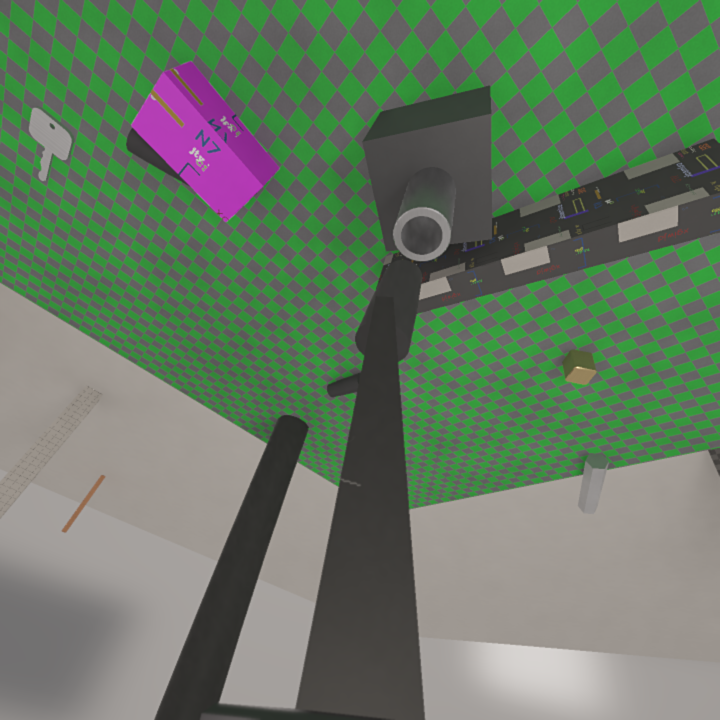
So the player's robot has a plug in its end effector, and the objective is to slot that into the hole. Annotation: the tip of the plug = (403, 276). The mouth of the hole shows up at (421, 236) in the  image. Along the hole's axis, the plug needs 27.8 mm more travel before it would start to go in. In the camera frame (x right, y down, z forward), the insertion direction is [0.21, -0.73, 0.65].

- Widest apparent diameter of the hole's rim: 42 px
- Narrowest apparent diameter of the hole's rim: 39 px
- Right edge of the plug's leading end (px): (421, 281)
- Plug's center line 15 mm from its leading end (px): (396, 297)
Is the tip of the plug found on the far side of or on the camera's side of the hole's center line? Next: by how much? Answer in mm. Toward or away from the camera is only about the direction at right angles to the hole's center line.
Far side, 3.9 mm
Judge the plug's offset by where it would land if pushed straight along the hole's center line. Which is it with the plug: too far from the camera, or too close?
Too far from the camera, 3.9 mm.
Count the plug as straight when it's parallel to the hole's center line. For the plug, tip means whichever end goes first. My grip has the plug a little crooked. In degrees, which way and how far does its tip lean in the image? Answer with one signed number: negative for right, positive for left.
-2.4°
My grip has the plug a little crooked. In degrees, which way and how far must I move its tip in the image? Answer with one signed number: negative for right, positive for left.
2.4°
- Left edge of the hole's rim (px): (401, 232)
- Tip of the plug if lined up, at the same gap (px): (414, 270)
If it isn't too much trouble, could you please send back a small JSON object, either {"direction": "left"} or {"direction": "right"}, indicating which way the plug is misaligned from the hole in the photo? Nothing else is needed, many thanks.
{"direction": "left"}
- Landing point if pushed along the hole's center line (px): (411, 242)
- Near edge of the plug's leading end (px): (407, 260)
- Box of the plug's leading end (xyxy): [385, 259, 422, 292]
